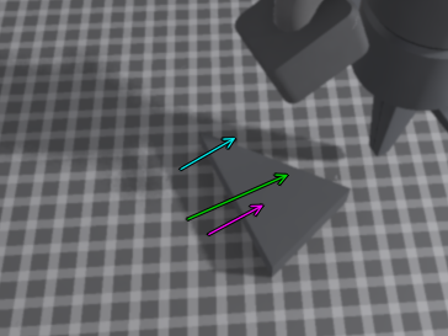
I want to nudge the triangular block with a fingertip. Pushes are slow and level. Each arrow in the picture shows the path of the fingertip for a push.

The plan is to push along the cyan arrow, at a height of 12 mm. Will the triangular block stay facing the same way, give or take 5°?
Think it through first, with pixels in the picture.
The push goes from (180, 169) to (233, 138).
In the picture, it goes mostly right.
The center of mass is at (272, 199).
The push's line passes above the center of mass.
Pushing right, above the center of mass, turns it clockwise.
Answer: No
